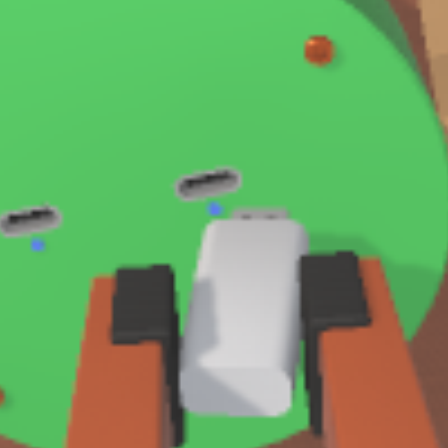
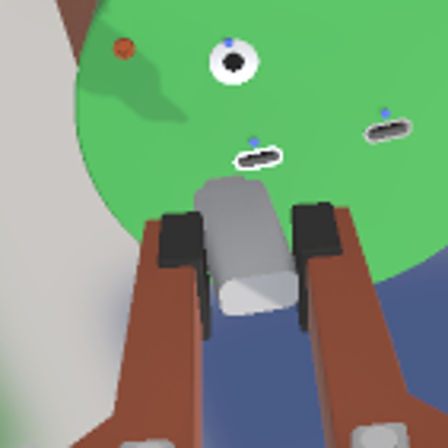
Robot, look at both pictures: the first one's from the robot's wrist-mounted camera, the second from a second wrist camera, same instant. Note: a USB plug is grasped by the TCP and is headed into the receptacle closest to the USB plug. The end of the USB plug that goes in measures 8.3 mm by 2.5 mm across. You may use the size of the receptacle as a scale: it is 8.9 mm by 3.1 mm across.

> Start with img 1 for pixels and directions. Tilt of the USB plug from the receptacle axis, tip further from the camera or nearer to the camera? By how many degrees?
nearer, 1°
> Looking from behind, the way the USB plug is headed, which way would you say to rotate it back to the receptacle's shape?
Counterclockwise.
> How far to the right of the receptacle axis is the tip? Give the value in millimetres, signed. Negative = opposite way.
7
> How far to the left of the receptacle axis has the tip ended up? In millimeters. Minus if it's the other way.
-7
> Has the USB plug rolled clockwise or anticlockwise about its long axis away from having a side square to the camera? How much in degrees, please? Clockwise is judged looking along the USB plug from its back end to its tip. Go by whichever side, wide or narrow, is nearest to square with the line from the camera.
anticlockwise, 10°
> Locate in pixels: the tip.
(260, 214)
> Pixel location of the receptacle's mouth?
(208, 184)
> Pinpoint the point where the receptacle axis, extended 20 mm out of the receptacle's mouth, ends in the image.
(211, 260)
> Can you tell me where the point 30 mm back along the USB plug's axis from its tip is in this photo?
(240, 350)
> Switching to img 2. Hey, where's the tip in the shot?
(224, 181)
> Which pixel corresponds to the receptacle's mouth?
(258, 159)
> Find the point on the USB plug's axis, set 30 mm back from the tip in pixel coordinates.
(251, 267)
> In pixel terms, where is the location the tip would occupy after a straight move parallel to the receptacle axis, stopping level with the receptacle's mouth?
(223, 159)
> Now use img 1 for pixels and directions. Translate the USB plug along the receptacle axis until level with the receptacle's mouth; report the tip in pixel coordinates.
(257, 183)
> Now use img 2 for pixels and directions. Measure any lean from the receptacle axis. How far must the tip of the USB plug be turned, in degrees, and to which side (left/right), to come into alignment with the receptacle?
8 degrees, right
